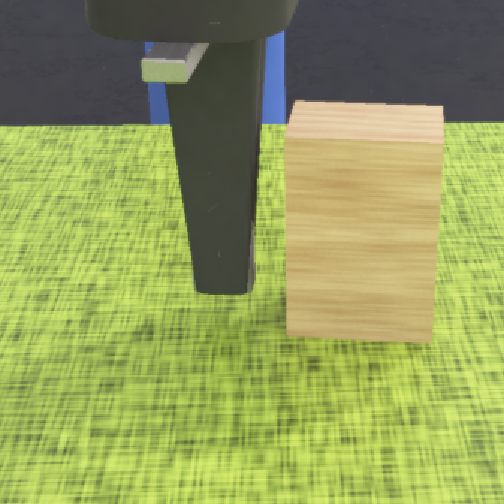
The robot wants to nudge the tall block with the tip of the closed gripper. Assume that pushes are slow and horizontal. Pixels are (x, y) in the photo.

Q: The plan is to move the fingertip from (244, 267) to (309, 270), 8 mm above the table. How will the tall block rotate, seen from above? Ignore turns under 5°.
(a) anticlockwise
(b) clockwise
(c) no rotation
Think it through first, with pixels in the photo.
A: In the photo, it goes mostly right.
The center of mass is at (363, 222). Projected to the push's height, it's at (362, 294).
The push's line passes above the center of mass.
Pushing right, above the center of mass, turns it clockwise.
Answer: b
